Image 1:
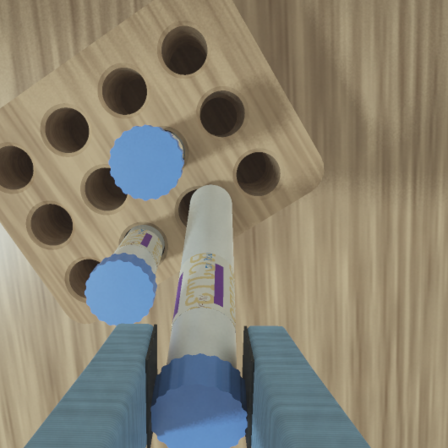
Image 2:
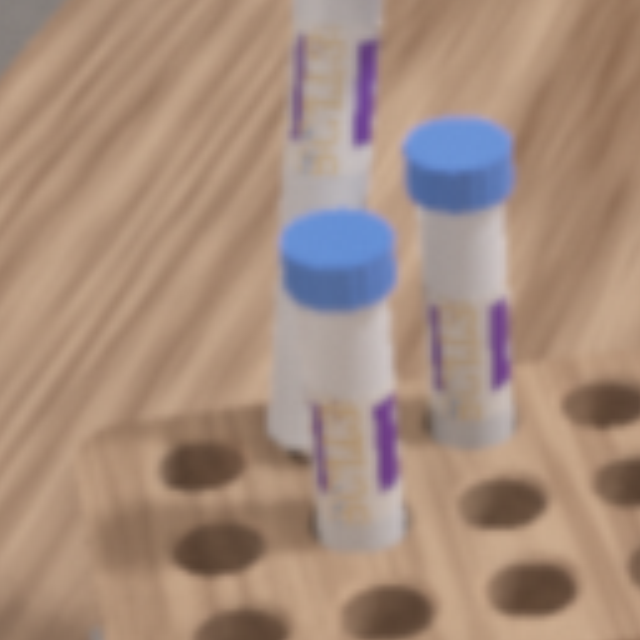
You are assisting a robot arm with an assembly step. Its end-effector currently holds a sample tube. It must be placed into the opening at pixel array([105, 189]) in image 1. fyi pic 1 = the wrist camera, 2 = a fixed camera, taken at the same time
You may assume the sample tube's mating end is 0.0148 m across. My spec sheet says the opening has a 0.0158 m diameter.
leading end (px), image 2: (309, 437)
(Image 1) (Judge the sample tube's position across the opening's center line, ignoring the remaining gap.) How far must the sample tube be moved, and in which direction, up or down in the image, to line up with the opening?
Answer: 4 mm up
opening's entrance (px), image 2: (500, 498)
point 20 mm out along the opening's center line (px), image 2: (495, 404)
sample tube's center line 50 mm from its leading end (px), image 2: (326, 167)
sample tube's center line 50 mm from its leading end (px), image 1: (206, 275)
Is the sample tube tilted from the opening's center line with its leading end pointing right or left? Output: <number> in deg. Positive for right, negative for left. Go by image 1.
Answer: 2
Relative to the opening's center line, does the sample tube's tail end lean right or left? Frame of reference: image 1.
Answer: left
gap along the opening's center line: 2 mm
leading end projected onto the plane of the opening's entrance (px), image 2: (310, 446)
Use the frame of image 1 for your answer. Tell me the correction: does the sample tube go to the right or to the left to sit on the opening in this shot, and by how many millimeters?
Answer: To the left, 38 millimeters
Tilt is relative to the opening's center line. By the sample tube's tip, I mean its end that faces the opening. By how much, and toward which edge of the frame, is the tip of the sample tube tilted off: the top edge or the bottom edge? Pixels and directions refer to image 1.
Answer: 15° toward the top edge
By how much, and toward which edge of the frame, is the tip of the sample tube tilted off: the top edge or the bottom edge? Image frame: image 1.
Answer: 15° toward the top edge
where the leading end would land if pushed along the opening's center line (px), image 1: (211, 202)
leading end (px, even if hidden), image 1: (211, 203)
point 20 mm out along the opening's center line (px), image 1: (94, 197)
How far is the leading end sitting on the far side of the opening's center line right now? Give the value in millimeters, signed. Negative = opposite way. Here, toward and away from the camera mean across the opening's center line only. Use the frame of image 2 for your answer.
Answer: 20
